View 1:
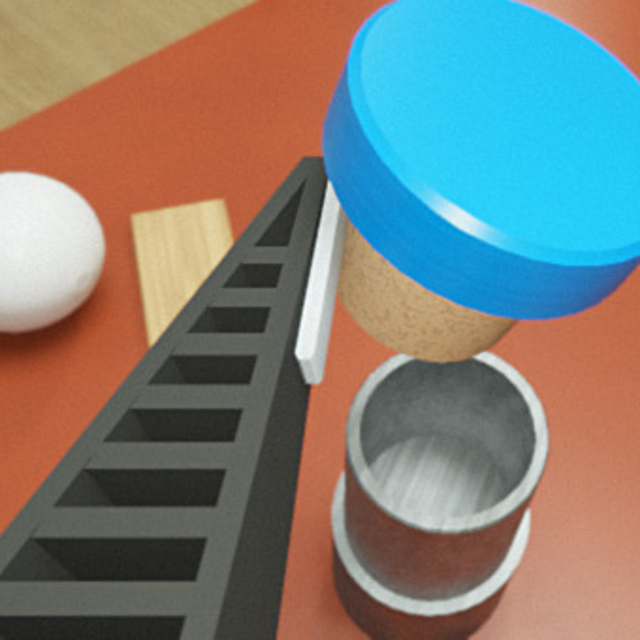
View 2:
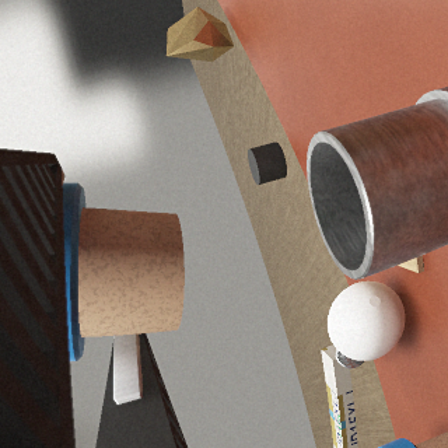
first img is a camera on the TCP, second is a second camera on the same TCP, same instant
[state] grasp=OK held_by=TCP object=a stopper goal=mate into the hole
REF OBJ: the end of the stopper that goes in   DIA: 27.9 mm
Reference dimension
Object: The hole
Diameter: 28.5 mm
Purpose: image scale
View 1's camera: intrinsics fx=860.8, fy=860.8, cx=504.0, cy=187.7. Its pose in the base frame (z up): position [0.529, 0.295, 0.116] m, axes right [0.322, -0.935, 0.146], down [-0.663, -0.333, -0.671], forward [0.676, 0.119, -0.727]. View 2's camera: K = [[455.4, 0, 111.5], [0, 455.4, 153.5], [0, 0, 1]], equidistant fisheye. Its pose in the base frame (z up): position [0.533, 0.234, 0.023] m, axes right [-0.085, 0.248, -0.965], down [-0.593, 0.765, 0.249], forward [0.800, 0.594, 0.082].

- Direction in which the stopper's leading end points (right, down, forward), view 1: [-0.40, 0.62, 0.67]
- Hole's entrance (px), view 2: (335, 206)

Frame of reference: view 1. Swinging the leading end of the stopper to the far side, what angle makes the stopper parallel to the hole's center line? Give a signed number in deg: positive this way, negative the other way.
2
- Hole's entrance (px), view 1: (449, 429)
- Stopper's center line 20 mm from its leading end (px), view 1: (486, 178)
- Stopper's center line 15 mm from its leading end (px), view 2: (106, 272)
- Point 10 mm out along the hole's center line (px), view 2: (293, 219)
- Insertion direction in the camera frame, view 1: [-0.15, 0.67, 0.73]
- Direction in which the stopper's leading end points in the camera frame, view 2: [1.00, 0.00, 0.00]
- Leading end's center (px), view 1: (426, 274)

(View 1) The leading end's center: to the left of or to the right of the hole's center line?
Left
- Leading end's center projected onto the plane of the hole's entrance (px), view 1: (408, 410)

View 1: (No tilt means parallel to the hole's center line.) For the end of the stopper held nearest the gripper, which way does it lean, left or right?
right

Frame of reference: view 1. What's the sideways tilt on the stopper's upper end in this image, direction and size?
Right, 15°
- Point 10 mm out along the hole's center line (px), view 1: (455, 399)
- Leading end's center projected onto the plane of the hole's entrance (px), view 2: (331, 227)

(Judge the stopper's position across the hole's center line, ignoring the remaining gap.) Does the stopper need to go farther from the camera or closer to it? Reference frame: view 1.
Closer to the camera, by 2.3 mm.

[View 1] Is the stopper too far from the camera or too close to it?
Too far from the camera, by 2.3 mm.
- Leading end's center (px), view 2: (175, 271)

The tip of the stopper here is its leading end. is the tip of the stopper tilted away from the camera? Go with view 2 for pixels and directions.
yes

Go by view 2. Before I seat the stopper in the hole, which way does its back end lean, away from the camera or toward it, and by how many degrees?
Toward the camera, by 8 degrees.
